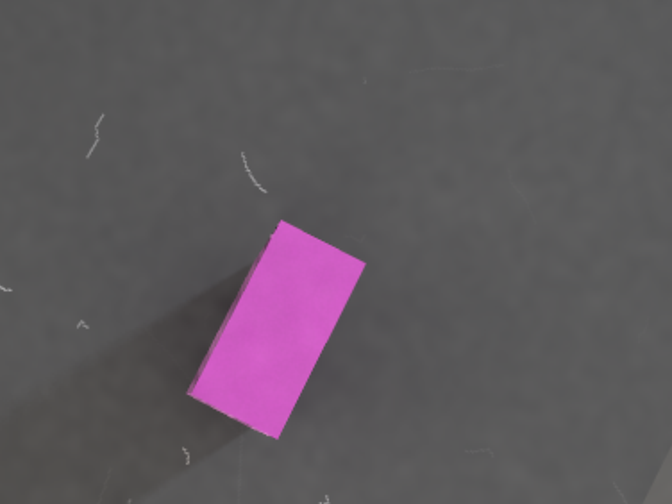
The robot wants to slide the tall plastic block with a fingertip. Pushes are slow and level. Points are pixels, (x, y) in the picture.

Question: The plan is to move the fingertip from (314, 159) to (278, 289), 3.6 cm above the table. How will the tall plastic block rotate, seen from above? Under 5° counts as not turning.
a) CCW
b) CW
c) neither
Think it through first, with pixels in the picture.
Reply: In the picture, it goes mostly down.
The center of mass is at (264, 336).
The push's line passes through the center of mass.
Pushing down, through the center of mass, slides it with almost no turn.
Answer: c
